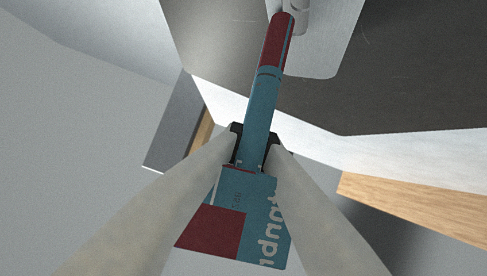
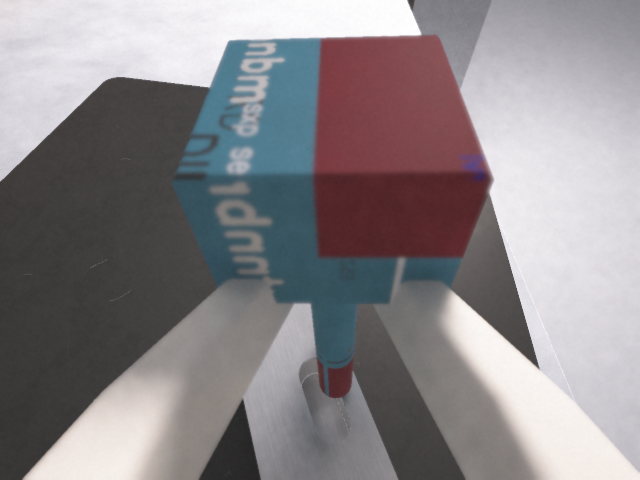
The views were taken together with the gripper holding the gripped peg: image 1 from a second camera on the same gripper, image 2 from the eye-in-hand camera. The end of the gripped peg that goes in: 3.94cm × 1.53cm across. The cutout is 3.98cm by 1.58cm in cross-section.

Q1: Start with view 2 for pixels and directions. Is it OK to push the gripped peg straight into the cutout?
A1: No. Roll the gripped peg 21° anticlockwise, as seen from its tail end. Shift the gripped peg 6 mm to the left and 19 mm nearer to the camera. Then guide it straight in.
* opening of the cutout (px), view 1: (295, 14)
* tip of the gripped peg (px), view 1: (278, 31)
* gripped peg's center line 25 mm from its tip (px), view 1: (270, 64)
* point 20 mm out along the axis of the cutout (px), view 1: (288, 44)
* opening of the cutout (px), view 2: (323, 397)
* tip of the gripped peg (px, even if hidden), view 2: (335, 357)
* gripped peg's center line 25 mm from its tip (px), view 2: (335, 334)
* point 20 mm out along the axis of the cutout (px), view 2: (322, 381)
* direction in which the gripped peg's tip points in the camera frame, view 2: [0.04, 0.64, 0.77]
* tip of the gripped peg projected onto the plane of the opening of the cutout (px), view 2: (335, 357)
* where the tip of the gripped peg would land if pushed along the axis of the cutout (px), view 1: (278, 31)
